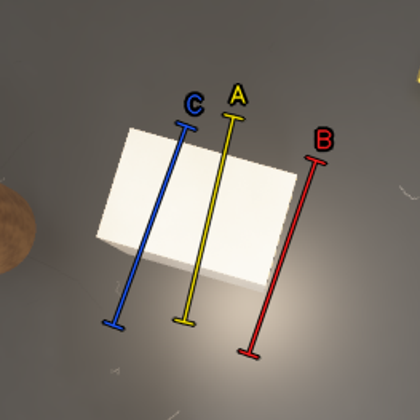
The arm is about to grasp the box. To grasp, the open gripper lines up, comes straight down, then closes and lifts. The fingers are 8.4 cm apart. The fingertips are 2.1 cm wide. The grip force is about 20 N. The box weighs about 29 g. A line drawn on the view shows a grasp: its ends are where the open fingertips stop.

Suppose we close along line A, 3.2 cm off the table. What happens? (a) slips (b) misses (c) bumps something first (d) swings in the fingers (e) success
e
